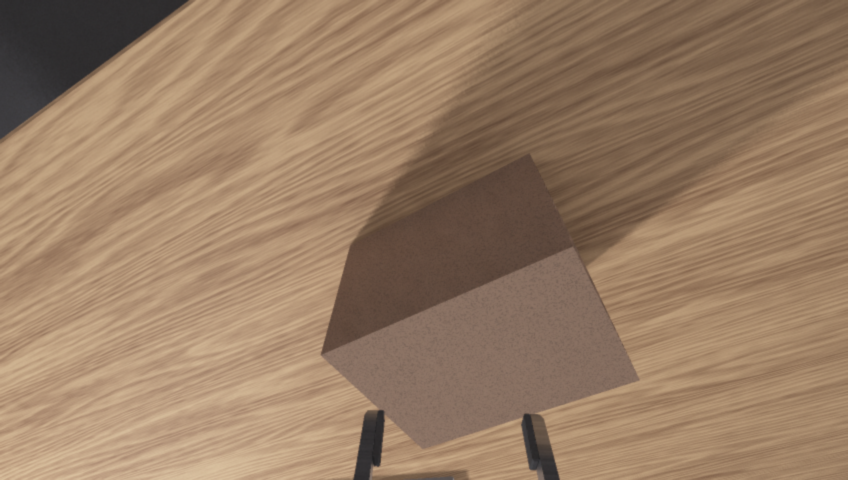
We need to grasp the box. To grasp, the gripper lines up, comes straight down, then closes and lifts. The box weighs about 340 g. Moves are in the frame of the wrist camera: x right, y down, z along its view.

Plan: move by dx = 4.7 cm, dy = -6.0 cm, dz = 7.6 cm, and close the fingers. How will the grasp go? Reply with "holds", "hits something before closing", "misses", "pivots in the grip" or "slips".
slips

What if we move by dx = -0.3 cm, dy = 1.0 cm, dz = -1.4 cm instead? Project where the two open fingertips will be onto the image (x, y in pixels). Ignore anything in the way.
(369, 472) and (524, 476)
